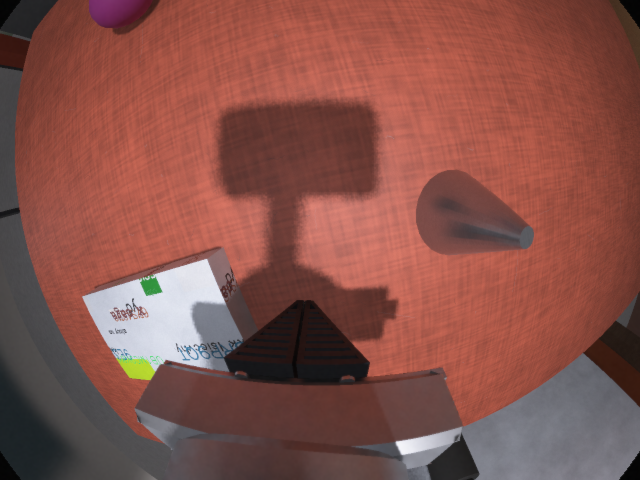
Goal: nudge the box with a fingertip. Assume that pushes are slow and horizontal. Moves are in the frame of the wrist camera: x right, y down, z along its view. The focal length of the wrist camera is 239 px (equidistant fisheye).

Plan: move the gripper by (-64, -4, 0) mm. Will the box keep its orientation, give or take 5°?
No.

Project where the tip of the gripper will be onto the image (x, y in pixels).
(193, 294)

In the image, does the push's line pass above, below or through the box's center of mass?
Above it
